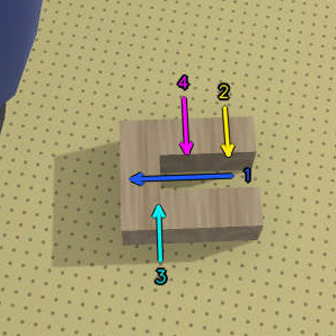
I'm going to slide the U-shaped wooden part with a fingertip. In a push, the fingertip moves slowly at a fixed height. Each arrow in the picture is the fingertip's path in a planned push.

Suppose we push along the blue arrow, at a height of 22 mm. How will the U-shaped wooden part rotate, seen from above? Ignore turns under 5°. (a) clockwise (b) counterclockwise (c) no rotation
c

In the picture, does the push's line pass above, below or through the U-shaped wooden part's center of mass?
Through it

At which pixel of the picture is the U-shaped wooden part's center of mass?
(182, 180)

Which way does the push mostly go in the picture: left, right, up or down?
left

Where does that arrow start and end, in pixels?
From (231, 175) to (132, 179)
